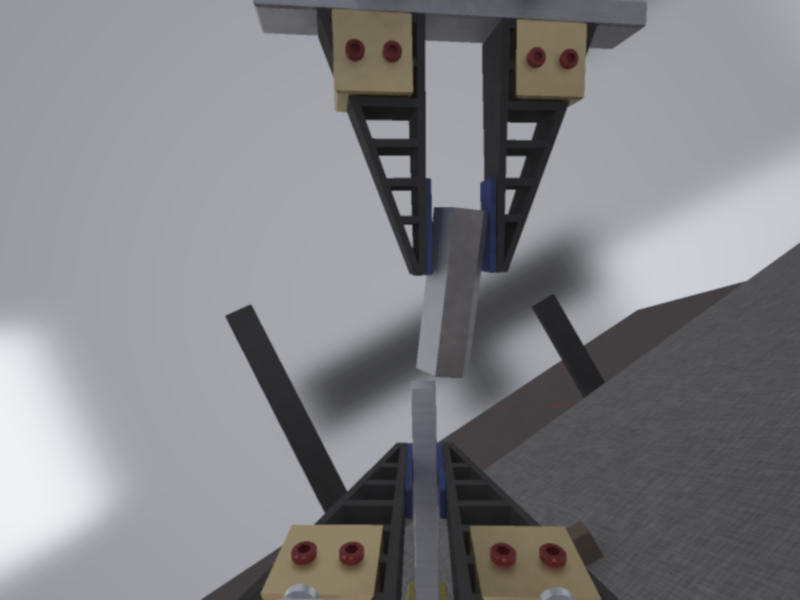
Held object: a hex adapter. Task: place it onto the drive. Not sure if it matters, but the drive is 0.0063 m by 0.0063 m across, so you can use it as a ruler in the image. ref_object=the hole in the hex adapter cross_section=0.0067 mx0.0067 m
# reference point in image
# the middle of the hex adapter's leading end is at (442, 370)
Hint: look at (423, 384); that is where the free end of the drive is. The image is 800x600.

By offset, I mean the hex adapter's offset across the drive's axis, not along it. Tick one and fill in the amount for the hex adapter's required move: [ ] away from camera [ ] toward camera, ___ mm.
Toward camera, 1.6 mm

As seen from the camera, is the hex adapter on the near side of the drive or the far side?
far

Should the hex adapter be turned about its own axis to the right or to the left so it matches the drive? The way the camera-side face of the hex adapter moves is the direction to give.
Left

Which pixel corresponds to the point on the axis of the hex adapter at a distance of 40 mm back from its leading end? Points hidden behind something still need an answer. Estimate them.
(460, 216)

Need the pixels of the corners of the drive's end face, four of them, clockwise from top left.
(411, 380), (435, 380), (436, 388), (411, 388)

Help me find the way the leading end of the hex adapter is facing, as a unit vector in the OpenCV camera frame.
[-0.10, 0.98, 0.15]

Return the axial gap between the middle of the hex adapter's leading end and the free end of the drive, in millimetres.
3.4 mm

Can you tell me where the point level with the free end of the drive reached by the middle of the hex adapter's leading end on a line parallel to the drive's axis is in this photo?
(442, 382)
